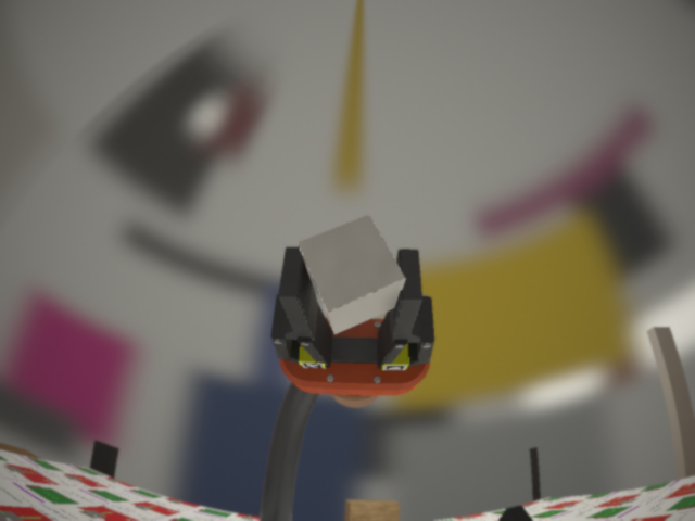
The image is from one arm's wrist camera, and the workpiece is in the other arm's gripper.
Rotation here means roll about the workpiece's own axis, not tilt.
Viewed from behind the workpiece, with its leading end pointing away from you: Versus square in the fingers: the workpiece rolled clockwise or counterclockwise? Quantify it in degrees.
26° clockwise
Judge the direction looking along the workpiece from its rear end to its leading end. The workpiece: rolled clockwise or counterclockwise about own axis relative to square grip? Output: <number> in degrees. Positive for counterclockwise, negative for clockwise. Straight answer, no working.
-26
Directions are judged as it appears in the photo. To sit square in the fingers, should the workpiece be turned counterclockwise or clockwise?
Clockwise
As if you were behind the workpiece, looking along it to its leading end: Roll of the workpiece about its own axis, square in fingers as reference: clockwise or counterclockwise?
Clockwise
